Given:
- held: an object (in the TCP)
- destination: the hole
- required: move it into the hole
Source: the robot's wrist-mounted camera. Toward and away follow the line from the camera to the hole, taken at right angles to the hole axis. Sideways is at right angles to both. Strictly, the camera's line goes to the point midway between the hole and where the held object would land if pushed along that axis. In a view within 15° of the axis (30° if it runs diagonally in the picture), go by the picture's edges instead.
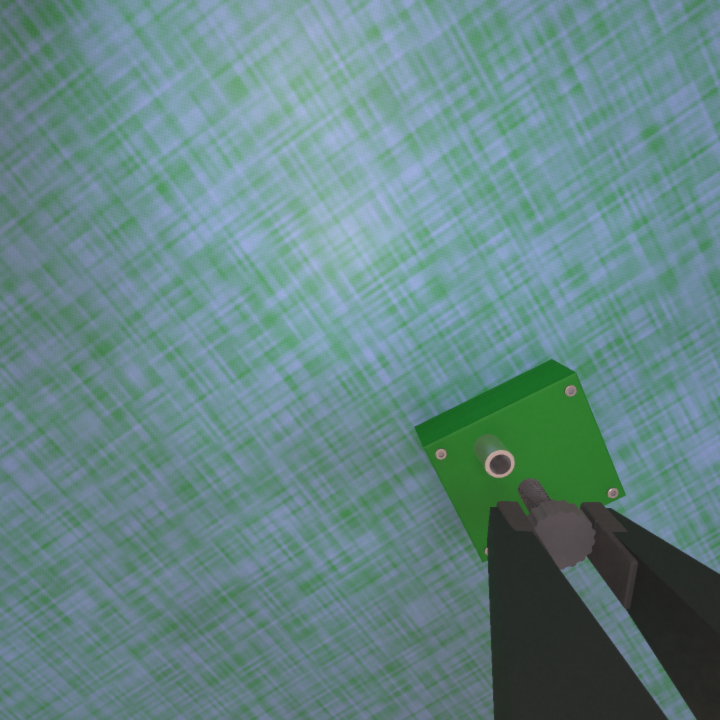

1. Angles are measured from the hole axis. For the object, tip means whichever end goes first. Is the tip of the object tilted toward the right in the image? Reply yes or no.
yes

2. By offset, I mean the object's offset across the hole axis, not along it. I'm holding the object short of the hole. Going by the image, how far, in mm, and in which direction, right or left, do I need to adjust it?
3.1 mm, left

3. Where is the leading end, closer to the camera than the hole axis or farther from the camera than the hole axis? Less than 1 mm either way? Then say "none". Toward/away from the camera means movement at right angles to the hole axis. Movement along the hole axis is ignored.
Closer

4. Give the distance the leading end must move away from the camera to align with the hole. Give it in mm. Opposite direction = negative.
3.3

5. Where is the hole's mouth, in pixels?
(500, 464)

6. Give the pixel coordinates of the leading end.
(529, 488)

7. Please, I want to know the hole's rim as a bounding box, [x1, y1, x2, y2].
[489, 454, 511, 474]

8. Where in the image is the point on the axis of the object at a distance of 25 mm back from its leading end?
(557, 534)

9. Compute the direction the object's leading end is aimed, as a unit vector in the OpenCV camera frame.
[0.00, -0.28, 0.96]

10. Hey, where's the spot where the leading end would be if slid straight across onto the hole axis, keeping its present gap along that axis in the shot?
(526, 500)

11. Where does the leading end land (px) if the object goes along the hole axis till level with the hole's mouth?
(502, 453)

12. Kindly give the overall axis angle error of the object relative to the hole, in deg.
4 deg
